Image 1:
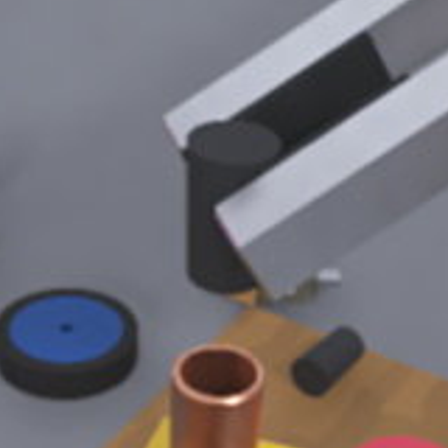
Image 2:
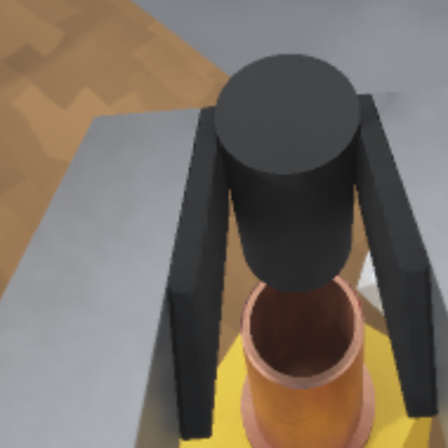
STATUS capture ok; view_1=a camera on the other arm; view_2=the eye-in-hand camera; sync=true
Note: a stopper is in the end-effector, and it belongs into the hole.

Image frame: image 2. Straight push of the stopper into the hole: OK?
Yes. It's lined up and straight, so guide it straight in.
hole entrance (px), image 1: (218, 372)
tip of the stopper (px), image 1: (225, 272)
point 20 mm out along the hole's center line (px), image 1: (224, 283)
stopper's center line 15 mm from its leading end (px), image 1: (230, 198)
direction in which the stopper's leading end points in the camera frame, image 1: [-0.10, 0.80, 0.59]
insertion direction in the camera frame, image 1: [-0.10, 0.80, 0.59]
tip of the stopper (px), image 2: (296, 238)
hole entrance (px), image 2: (302, 321)
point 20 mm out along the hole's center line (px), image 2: (296, 247)
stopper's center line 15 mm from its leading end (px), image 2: (291, 168)
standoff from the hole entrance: 0.022 m
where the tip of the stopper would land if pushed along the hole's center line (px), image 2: (302, 321)
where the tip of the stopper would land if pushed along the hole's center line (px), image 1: (218, 371)
